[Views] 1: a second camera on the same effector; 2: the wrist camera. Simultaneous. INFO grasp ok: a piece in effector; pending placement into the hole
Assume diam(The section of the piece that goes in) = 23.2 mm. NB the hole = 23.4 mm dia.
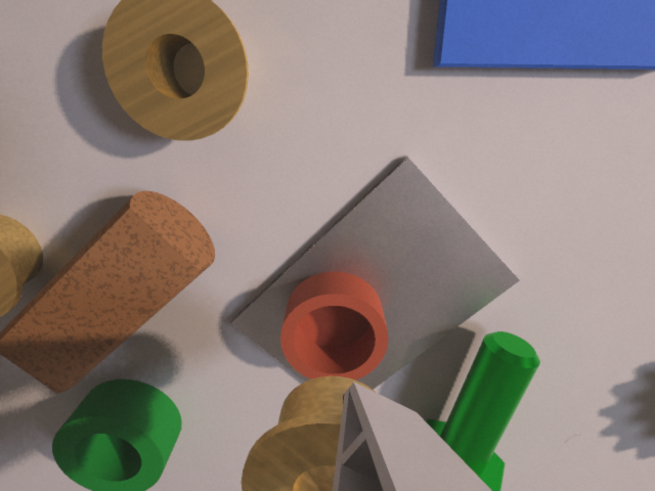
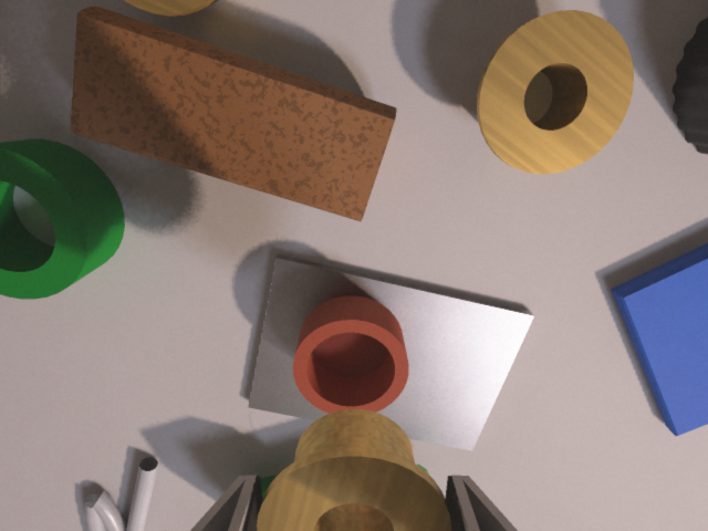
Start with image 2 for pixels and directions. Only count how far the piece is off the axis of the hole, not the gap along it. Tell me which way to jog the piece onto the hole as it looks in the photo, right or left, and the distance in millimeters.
Left, 1.0 millimeters
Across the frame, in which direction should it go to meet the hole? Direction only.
left
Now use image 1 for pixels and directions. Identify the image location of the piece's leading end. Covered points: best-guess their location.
[334, 420]
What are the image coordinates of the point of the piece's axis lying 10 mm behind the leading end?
[332, 461]
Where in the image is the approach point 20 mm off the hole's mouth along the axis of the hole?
[334, 392]
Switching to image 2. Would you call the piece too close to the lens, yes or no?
Yes
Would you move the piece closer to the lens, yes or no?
No
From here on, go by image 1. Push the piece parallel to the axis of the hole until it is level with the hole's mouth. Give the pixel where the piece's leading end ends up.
[333, 337]
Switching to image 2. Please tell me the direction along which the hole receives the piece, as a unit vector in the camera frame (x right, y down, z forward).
[0.00, -0.37, 0.93]
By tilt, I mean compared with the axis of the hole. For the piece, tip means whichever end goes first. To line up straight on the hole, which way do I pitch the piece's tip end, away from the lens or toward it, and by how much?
Toward the lens, 3°
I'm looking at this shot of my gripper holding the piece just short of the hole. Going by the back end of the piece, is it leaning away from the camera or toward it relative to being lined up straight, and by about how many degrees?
Toward the camera, 3°
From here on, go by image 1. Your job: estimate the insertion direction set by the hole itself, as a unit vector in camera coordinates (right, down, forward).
[0.01, -0.37, 0.93]
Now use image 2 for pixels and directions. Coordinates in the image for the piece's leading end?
[354, 458]
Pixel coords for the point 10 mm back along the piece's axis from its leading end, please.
[354, 501]
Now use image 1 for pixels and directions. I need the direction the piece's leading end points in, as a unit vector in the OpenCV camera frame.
[0.06, -0.35, 0.93]
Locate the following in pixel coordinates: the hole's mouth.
[334, 341]
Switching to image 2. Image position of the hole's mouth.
[350, 370]
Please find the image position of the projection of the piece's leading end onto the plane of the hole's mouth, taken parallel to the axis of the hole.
[354, 368]
